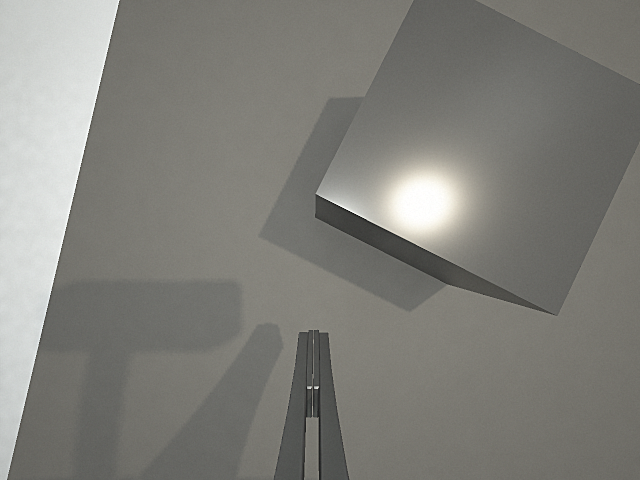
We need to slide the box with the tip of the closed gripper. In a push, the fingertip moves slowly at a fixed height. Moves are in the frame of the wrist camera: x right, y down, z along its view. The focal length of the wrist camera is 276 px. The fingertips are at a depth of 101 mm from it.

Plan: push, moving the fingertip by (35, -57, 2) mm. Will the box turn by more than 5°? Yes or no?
Yes

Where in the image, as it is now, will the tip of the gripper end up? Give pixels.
(406, 188)
